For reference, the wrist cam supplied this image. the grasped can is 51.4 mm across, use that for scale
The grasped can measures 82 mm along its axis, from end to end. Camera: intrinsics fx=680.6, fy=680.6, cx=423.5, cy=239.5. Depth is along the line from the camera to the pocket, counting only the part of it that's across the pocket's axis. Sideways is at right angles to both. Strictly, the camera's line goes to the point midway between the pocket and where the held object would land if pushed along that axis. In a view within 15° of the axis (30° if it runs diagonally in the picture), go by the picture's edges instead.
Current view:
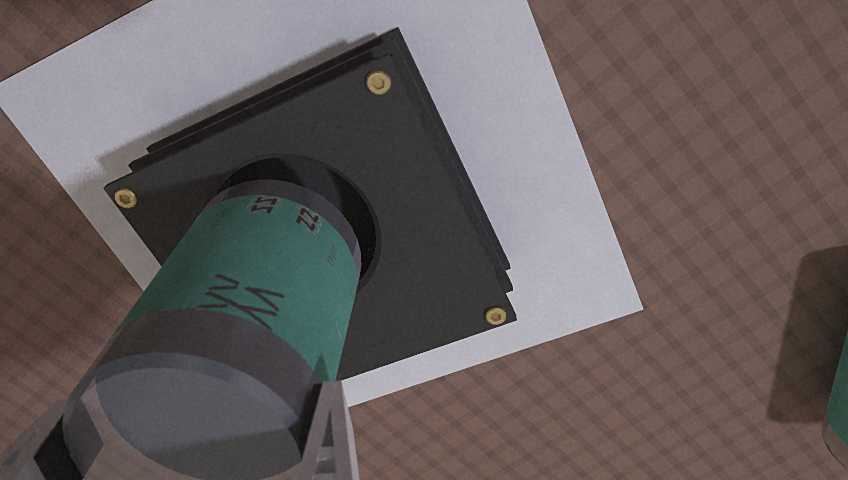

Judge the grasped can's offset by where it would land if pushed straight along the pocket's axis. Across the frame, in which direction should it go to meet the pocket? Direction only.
right

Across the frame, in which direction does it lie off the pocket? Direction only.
left
